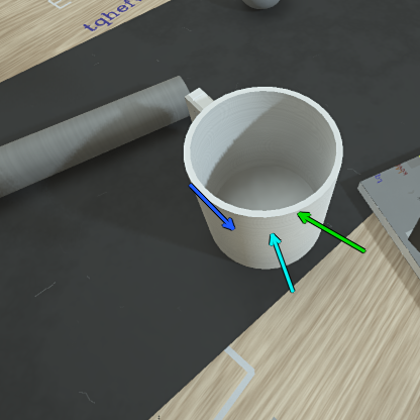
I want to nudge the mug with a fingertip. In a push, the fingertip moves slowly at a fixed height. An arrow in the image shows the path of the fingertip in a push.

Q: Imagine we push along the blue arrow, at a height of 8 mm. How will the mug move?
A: It slides, and turns counterclockwise by about 40° (seen from above).
